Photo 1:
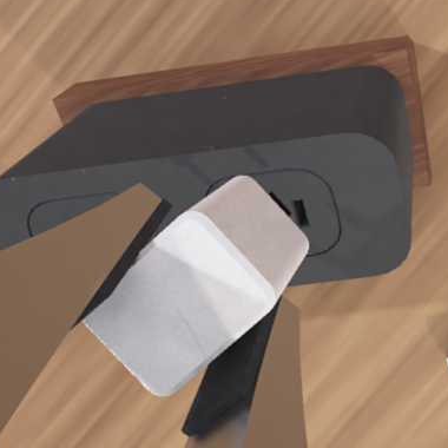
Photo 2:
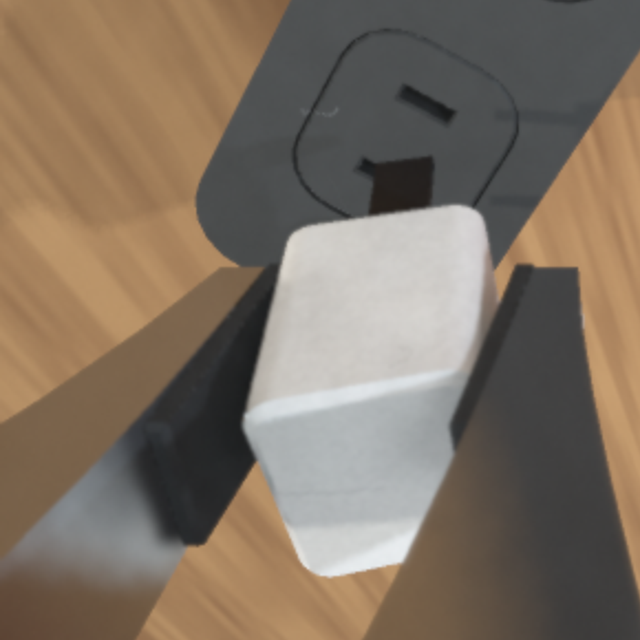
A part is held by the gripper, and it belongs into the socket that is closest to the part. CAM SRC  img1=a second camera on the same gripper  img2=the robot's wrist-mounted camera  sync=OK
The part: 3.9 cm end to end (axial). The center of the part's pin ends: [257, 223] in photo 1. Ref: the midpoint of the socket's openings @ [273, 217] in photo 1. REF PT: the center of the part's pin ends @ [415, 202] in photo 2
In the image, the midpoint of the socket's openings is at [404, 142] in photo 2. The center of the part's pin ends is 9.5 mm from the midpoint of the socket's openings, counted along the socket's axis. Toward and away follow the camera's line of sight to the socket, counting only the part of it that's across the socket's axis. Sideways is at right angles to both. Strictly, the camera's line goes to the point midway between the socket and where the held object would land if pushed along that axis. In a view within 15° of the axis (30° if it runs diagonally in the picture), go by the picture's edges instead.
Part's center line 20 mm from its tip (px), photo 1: [222, 259]
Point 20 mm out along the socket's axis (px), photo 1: [250, 276]
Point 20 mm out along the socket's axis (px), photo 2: [341, 232]
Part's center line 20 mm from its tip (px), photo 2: [402, 328]
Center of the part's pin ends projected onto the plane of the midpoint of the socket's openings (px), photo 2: [440, 162]
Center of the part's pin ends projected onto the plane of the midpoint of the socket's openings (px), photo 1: [268, 198]
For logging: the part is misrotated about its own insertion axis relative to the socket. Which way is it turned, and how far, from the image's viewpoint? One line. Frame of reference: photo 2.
counterclockwise 33 degrees
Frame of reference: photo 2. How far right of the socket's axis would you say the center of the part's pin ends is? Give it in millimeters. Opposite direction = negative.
5
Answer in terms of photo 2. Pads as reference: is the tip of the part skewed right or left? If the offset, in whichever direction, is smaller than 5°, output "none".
Left
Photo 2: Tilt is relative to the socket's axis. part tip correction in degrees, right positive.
17
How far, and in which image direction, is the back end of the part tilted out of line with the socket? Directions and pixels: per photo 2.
17° to the right
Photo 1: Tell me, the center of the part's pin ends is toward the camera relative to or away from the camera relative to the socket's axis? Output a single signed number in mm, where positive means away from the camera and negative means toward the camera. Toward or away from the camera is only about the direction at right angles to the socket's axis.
-4
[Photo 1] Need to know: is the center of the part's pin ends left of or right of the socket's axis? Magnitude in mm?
3 mm left
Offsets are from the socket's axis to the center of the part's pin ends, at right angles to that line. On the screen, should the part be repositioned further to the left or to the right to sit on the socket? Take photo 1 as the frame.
It should be repositioned further to the right.
